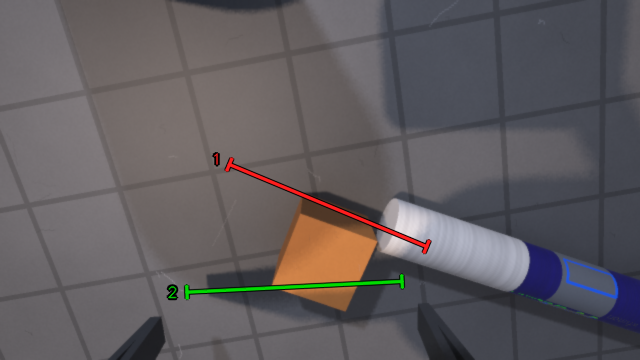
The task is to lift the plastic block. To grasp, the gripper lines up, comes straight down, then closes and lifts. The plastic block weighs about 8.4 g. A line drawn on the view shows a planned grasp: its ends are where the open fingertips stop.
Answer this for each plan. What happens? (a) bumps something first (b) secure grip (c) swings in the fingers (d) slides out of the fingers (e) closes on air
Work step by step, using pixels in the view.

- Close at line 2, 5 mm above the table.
Open fingertips: [186, 292] and [402, 281]
Way in: clear.
The fingers overlap it by 15 mm from their tips.
They meet a corner or a slope.
That's too steep for friction to hold.
Answer: d
